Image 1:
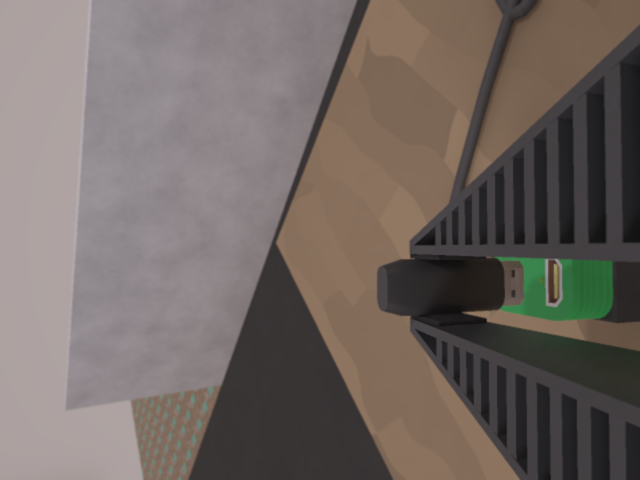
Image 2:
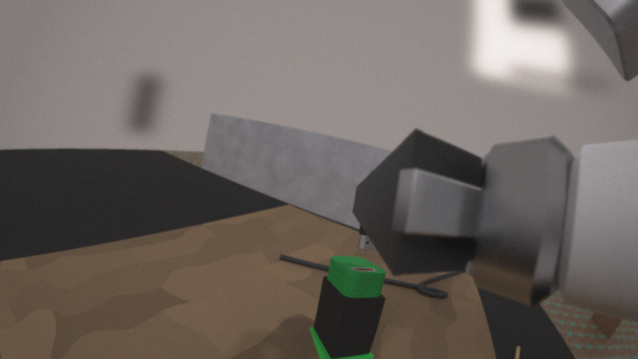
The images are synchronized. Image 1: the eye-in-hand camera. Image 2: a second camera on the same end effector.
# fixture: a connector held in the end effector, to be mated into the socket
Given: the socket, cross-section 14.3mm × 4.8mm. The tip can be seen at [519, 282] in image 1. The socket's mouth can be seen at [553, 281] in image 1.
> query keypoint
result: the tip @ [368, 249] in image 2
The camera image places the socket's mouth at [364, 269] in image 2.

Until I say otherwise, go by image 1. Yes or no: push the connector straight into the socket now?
Yes. It's lined up and straight, so slide it straight in.
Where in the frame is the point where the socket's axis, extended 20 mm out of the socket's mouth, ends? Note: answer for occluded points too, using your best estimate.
[502, 283]
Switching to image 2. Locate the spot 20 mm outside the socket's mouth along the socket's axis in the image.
[370, 239]
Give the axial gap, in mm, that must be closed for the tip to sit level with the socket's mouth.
13.5 mm
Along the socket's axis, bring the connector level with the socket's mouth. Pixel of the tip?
[364, 269]
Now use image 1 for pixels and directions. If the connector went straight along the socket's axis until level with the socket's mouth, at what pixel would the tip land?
[553, 281]
